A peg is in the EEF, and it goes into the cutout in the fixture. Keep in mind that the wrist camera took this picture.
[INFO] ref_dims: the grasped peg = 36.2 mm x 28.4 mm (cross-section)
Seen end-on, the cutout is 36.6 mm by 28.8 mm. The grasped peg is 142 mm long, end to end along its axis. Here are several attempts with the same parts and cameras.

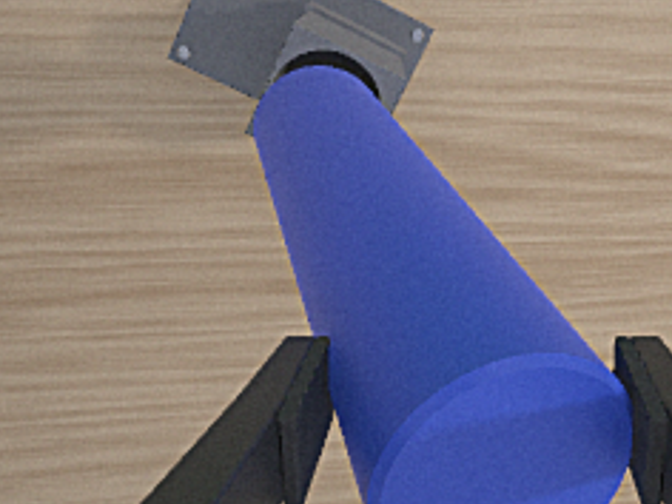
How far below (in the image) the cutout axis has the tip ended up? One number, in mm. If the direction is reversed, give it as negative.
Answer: 0

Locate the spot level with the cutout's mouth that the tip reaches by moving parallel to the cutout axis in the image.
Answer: (325, 106)

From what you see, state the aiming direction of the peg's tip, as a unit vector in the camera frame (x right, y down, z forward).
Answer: [-0.34, -0.41, 0.84]

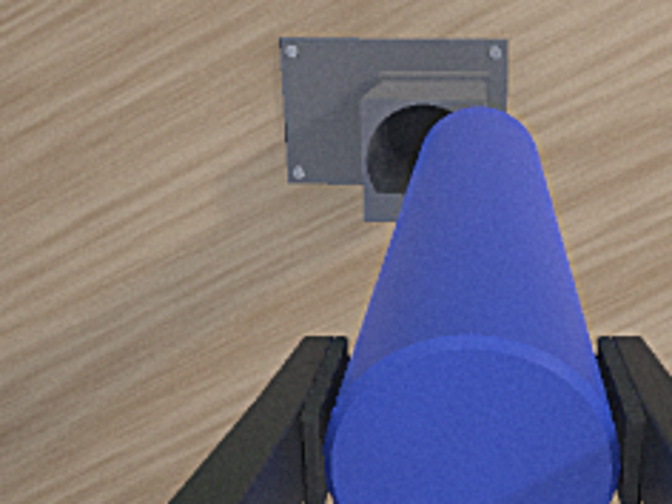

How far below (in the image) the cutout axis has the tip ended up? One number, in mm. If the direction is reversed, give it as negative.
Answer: -1

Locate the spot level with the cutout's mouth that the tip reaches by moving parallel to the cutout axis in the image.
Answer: (478, 158)

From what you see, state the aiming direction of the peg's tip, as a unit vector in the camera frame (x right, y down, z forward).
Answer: [0.02, -0.33, 0.95]

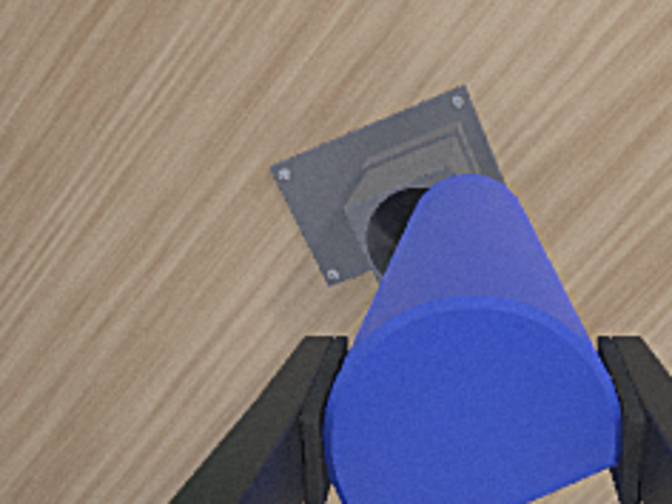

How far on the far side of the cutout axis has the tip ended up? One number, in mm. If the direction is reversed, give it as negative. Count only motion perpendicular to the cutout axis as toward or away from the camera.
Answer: -11

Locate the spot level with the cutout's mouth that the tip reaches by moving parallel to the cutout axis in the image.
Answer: (469, 213)

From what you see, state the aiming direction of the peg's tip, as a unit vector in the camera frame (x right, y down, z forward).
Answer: [-0.01, -0.16, 0.99]

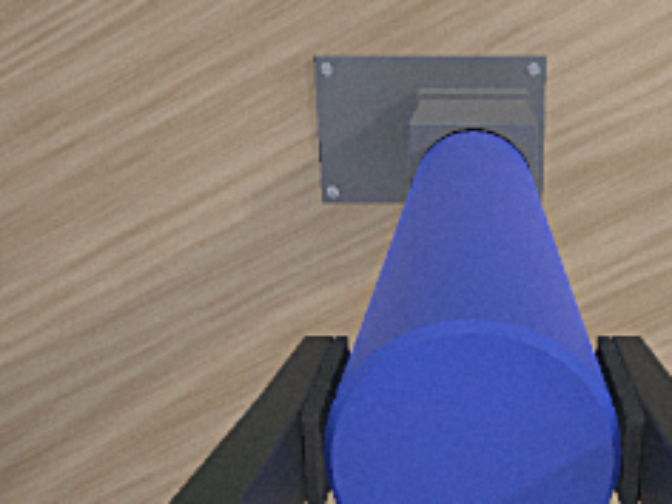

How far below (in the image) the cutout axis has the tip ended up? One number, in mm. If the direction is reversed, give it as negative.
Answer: 0

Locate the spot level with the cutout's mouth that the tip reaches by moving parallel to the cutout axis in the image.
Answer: (473, 187)

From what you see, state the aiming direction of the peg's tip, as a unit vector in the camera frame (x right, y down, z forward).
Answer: [0.00, -0.27, 0.96]

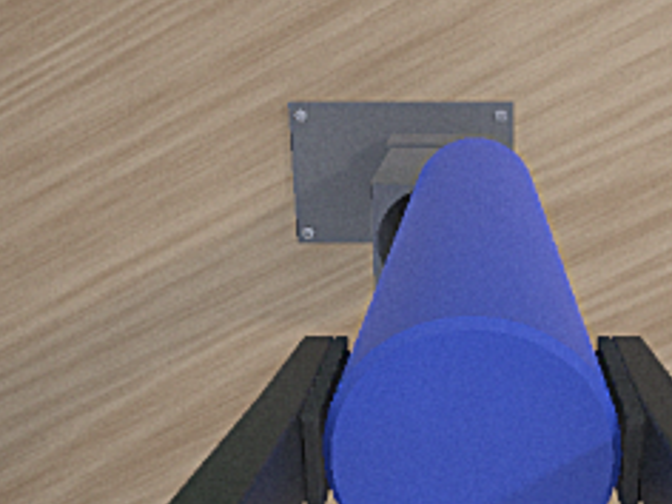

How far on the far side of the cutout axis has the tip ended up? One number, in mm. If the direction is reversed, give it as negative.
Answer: -19

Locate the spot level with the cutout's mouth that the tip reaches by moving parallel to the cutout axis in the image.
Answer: (474, 189)

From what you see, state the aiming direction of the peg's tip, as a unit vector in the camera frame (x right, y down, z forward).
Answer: [0.01, -0.25, 0.97]

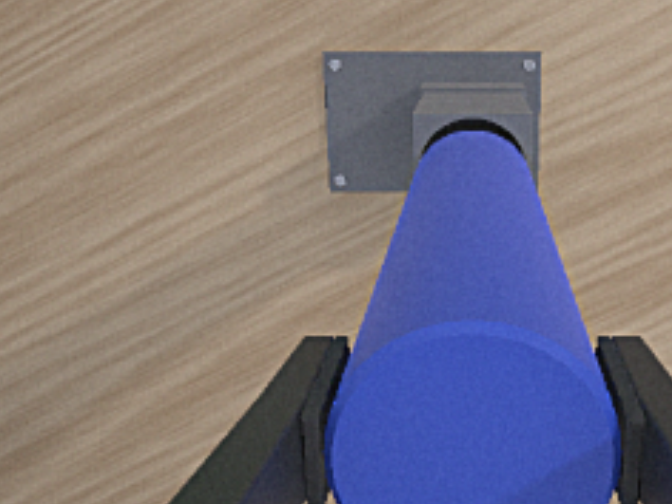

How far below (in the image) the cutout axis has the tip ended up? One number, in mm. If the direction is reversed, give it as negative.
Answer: 0

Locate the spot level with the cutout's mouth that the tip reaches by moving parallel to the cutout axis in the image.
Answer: (472, 172)

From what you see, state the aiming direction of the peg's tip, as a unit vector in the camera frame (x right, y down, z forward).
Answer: [0.00, -0.27, 0.96]

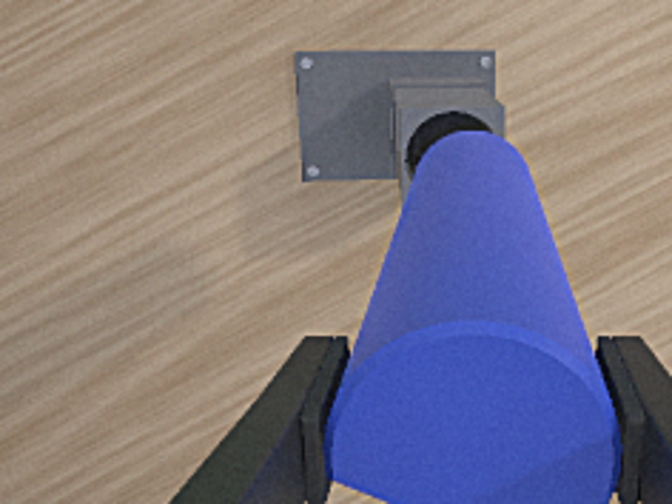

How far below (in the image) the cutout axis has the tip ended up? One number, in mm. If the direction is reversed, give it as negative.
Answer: -3

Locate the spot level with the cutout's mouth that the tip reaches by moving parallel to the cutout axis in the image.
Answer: (453, 151)

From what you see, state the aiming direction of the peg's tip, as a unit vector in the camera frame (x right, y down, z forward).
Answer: [0.00, -0.27, 0.96]

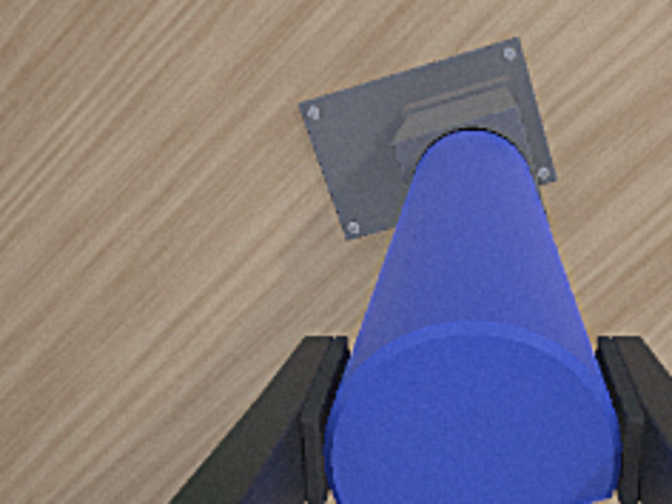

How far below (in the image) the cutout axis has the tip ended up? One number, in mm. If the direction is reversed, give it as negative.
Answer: 0

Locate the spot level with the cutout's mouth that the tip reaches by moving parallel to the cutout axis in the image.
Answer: (472, 186)

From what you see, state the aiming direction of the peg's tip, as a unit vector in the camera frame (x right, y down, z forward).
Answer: [0.00, -0.27, 0.96]
